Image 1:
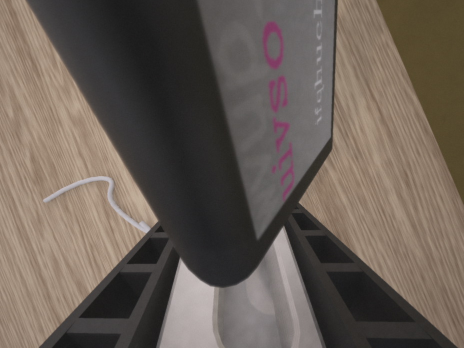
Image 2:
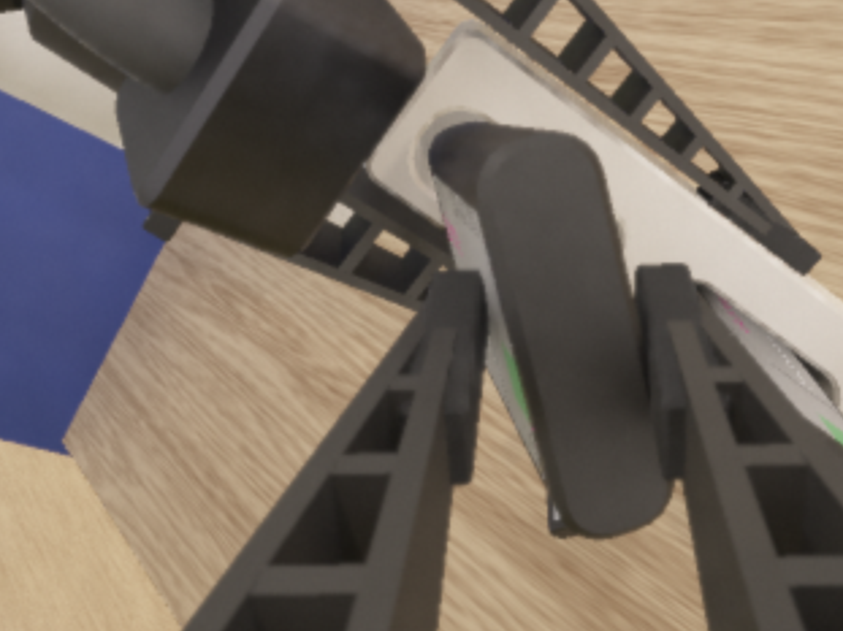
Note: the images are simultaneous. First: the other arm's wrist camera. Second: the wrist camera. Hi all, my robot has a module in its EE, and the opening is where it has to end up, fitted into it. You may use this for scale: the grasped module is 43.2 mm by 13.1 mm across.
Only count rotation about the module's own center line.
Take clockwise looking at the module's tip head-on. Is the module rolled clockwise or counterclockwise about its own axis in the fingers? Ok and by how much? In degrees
clockwise, 12 degrees

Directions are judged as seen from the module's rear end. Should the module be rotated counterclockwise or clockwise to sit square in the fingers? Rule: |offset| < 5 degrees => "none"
clockwise
